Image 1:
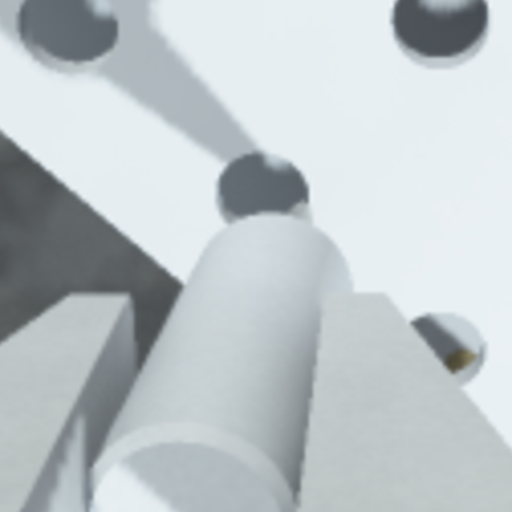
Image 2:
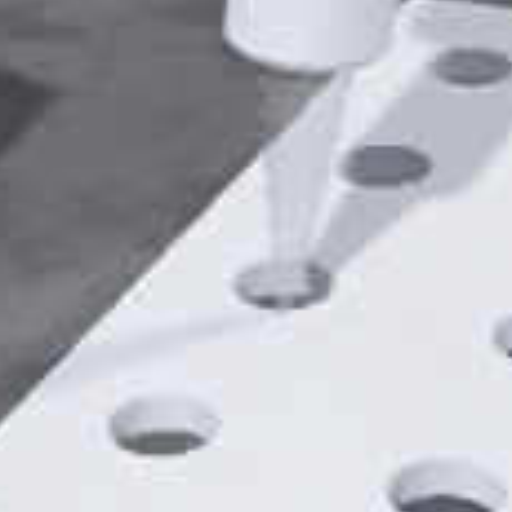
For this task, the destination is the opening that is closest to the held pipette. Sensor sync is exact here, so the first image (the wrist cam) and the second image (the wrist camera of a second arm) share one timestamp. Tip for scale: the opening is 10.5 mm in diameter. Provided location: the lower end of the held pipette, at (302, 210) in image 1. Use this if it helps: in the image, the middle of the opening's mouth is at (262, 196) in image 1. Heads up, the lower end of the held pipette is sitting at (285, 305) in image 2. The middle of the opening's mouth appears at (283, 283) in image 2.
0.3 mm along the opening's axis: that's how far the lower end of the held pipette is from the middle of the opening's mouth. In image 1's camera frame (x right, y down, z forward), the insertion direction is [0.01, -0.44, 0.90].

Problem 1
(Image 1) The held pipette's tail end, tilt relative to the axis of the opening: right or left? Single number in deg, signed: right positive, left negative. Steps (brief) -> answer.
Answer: Tip at (302, 210)
50 mm back along its center line: (240, 381)
If it were straight, that would be at (276, 442)
The difference has a component of 44.0 px left
At about 11.89 px/mm, that's 44.0 / 11.89 = 3.7 mm
Its tail end leans asin(3.7 / 50) = 4° that way, so its tip points right
Answer: -4
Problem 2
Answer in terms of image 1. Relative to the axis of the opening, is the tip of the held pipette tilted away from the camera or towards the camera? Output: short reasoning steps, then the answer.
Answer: If it were straight, the held pipette would be seen about 23° from end-on
It's seen about 18° from end-on
Its tail end leans 23 - 18 = 5° towards the camera, so its tip points away from the camera
Answer: away
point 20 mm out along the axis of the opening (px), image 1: (249, 274)
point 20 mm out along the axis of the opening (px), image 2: (282, 99)
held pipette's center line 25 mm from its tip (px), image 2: (306, 58)
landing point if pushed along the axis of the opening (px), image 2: (285, 307)
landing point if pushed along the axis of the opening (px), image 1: (302, 209)
